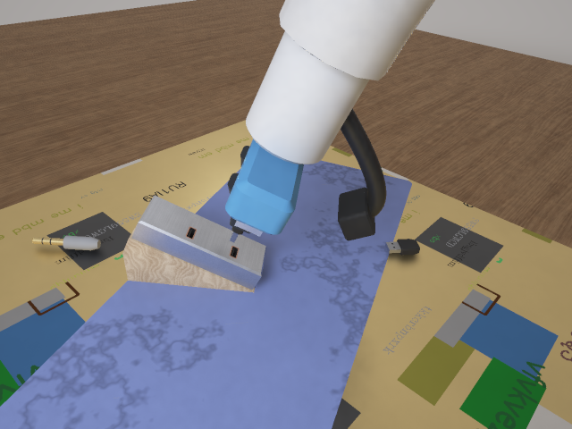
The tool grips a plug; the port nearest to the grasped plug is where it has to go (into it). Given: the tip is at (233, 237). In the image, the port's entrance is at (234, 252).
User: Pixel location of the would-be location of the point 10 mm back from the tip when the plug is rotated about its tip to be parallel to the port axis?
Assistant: (238, 229)

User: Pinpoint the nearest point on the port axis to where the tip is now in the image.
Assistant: (240, 241)

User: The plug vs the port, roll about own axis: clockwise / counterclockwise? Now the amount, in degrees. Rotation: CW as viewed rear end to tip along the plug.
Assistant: Clockwise, 2 degrees

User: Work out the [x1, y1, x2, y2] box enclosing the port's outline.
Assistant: [230, 246, 238, 258]

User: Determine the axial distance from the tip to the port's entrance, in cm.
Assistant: 1.33 cm

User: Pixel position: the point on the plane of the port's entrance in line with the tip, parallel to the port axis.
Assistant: (226, 248)

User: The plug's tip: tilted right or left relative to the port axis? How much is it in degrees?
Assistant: Right, 2 degrees

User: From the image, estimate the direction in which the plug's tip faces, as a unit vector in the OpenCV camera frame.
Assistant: [-0.42, 0.71, 0.57]

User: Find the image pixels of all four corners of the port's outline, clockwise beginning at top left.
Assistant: (232, 246), (238, 248), (235, 258), (230, 255)

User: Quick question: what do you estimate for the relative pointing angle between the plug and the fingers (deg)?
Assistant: 0 degrees

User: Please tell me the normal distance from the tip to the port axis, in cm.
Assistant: 0.69 cm
